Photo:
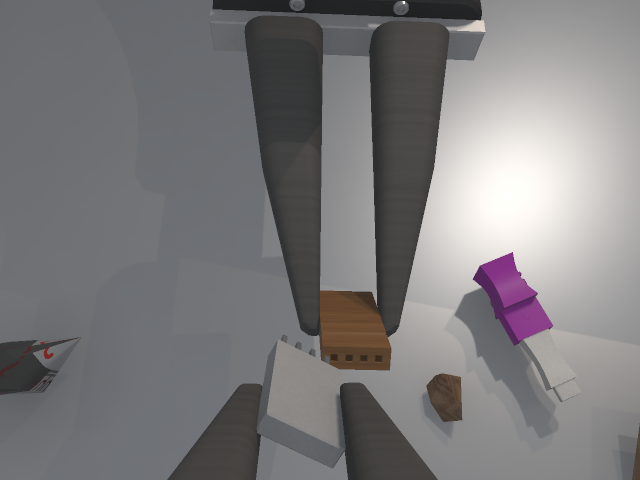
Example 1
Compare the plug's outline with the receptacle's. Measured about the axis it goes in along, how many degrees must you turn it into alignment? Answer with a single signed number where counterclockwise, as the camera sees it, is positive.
+26.4 degrees

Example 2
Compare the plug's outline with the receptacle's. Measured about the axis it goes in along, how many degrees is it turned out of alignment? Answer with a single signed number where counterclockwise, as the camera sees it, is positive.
-26.4 degrees

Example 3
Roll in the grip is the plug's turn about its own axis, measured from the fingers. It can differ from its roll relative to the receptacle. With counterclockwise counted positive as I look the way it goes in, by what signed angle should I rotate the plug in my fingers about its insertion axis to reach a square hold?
28.3°

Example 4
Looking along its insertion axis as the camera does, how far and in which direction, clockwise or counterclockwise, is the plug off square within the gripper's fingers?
It's 28.3° clockwise off square in the fingers.

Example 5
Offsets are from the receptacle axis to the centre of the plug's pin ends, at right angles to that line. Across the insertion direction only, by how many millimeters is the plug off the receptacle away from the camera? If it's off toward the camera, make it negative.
-7.5 mm

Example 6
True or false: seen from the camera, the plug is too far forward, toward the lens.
True

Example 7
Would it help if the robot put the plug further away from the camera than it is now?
Yes

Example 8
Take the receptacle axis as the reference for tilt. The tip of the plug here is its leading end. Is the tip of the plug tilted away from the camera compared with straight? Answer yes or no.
no

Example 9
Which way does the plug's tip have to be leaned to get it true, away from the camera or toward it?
Away

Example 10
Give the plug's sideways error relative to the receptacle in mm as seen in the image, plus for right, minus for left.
-11.3 mm

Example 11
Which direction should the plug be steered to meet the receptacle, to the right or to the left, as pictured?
It should be steered to the right.

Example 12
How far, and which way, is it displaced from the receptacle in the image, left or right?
11.3 mm left

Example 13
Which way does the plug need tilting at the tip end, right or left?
Left
